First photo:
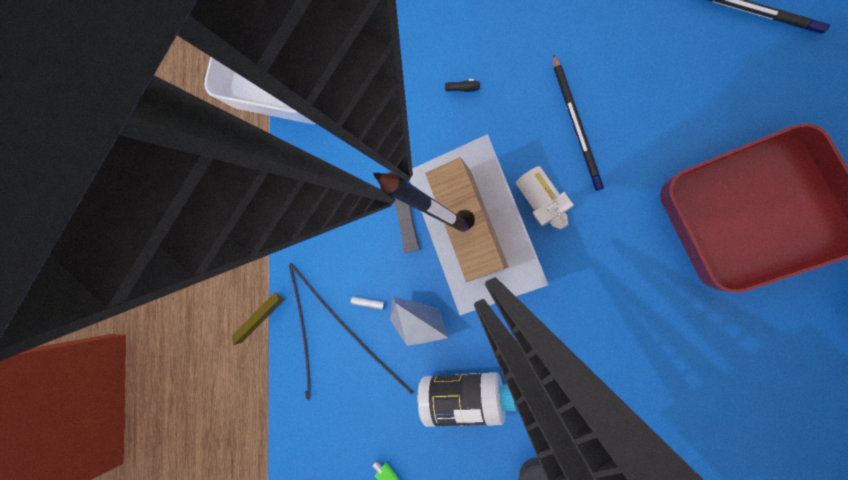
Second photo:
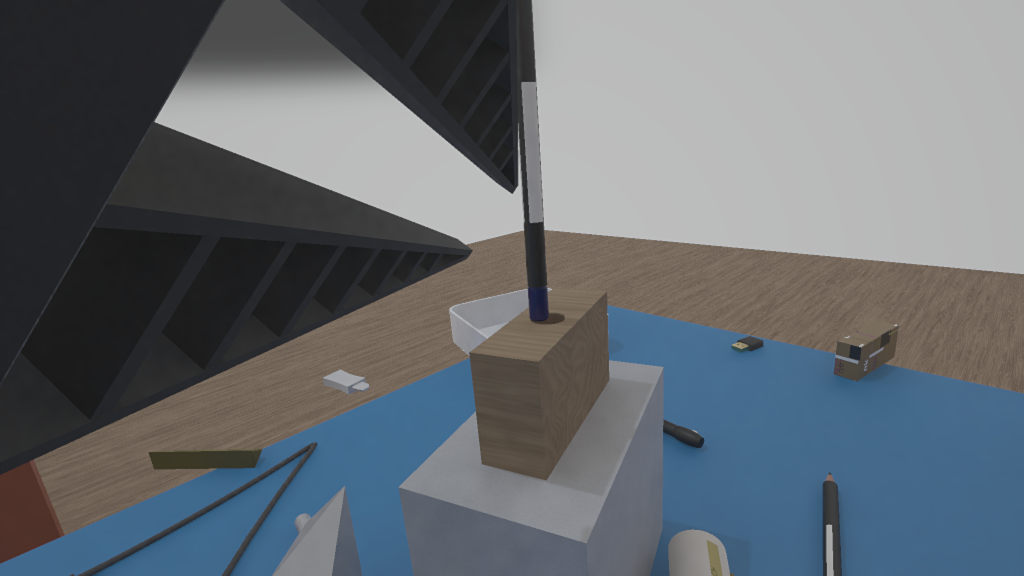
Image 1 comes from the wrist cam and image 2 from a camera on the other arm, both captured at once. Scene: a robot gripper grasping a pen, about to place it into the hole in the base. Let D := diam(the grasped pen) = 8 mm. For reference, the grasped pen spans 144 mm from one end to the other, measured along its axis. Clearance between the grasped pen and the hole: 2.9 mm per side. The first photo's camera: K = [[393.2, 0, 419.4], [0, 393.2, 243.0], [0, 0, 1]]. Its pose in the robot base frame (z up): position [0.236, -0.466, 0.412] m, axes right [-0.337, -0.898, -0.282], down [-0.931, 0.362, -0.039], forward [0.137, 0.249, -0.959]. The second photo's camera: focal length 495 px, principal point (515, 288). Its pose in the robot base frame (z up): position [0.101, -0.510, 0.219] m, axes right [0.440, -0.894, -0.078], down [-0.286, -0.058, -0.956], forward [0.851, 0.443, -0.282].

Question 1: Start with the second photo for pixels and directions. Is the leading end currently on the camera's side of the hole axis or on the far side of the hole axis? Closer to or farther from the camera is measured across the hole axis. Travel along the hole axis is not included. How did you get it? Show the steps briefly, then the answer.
Leading end at (539, 319), hole at (548, 318)
Gap along the axis ≈ 0.7 mm
Pushed straight in, it lands at (539, 320)
Its miss has a component of 2.2 px towards the camera
Scale that way ≈ 0.84 px/mm
Offset = 2.2 / 0.84 = 2.6 mm
So: camera's side
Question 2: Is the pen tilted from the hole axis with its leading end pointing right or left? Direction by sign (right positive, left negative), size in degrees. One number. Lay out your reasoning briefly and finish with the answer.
Leading end at (539, 319)
50 mm back along its center line: (532, 195)
If it were straight, that would be at (530, 195)
The difference has a component of 1.1 px right
At about 2.62 px/mm, that's 1.1 / 2.62 = 0.4 mm
Its tail end leans asin(0.4 / 50) = 0° that way
So: 0
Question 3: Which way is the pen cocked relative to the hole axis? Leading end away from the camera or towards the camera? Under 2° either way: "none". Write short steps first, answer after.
If it were straight, the pen would be seen about 70° from end-on
It's seen about 73° from end-on
Its tail end leans 73 - 70 = 3° away from the camera, so its leading end points towards the camera
So: towards
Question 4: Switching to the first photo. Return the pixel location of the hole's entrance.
(464, 219)
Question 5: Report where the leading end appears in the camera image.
(463, 226)
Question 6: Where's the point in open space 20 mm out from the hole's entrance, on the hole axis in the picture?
(459, 216)
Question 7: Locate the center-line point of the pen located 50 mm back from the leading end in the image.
(444, 215)
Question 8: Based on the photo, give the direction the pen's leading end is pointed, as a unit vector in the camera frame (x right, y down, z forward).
[0.31, 0.08, 0.95]
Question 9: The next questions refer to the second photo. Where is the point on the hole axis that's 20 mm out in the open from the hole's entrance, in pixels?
(545, 271)
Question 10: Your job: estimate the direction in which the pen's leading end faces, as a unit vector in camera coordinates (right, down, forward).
[0.07, 0.97, 0.24]
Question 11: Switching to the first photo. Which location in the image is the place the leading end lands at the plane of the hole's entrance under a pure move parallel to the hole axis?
(463, 226)
